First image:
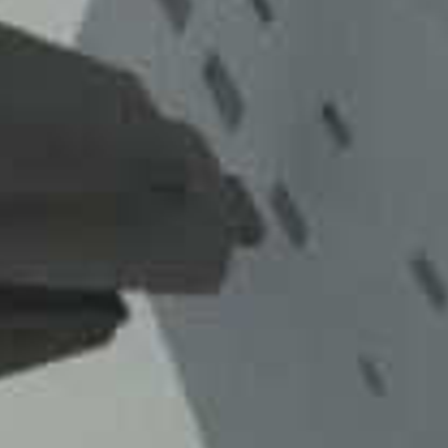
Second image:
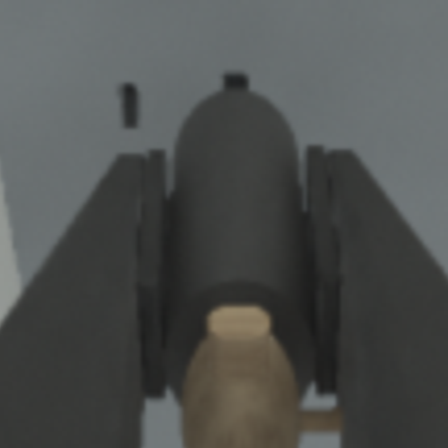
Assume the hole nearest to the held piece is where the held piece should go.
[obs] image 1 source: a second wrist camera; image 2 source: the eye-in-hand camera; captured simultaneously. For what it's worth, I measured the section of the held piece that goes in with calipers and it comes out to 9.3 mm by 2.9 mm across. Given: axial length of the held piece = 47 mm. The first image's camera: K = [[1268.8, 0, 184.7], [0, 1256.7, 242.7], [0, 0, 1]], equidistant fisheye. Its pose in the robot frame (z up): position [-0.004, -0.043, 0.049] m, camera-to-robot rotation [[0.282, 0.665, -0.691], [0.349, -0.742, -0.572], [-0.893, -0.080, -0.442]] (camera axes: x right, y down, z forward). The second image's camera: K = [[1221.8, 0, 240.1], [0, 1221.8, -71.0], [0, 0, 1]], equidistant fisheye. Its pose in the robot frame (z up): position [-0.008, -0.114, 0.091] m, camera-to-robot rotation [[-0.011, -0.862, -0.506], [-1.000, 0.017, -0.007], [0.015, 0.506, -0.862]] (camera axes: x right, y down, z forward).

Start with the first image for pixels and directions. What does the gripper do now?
It's lined up and straight, so guide it straight in.
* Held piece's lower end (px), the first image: (248, 211)
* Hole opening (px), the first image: (288, 215)
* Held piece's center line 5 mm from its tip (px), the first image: (206, 207)
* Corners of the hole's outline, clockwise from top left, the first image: (278, 176), (309, 234), (297, 256), (267, 198)
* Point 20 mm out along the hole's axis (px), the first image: (116, 197)
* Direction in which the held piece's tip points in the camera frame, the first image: [0.89, 0.08, 0.44]
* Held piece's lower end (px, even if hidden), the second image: (235, 132)
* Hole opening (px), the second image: (235, 105)
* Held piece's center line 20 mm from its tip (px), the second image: (237, 259)
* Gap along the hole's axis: 4.9 mm
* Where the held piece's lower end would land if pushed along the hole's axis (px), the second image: (235, 105)
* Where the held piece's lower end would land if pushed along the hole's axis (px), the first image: (288, 215)
